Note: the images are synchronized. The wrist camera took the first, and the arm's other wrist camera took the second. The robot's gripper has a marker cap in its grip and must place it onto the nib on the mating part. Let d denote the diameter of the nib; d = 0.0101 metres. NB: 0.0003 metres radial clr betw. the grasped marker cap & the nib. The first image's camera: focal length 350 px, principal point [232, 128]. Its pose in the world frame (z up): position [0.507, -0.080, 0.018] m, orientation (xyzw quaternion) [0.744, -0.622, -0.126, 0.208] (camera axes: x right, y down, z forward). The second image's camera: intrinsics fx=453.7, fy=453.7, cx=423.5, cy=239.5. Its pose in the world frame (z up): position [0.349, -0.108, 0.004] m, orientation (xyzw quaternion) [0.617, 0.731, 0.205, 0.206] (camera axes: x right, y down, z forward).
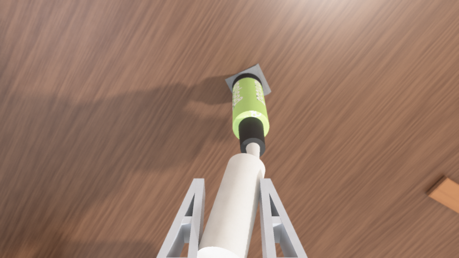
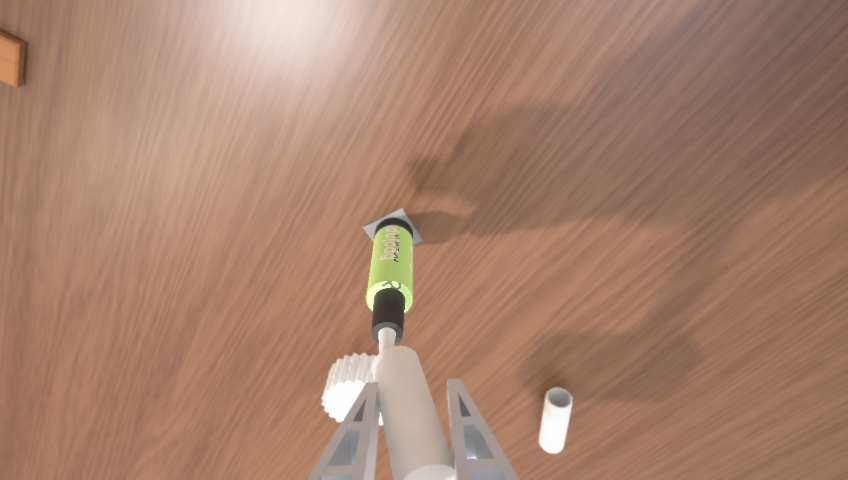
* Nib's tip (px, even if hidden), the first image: [254, 164]
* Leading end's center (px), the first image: [246, 167]
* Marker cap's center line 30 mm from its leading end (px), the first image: [225, 241]
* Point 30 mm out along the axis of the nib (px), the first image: [260, 231]
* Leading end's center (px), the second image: [395, 364]
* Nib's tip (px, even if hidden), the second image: [385, 360]
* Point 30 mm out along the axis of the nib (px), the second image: [378, 465]
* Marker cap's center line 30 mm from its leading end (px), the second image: [420, 458]
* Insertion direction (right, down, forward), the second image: [-0.02, -0.52, 0.85]
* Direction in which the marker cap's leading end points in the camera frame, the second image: [-0.23, -0.42, 0.88]
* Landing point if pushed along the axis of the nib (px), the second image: [395, 359]
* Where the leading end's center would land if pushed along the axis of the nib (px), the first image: [246, 164]

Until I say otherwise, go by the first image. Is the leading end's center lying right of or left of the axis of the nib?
Left

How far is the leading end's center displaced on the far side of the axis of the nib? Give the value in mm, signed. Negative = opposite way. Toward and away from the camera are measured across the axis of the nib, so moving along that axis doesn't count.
-0.3

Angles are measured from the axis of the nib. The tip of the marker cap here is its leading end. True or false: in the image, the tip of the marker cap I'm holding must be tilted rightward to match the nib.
False

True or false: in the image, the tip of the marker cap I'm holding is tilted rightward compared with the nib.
True

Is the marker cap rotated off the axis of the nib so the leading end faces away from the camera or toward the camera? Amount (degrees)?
Toward, 4°

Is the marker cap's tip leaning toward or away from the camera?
It's leaning toward the camera.

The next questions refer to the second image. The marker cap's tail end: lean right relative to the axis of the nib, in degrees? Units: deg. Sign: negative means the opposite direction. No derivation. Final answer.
+12

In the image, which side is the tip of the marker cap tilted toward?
Left
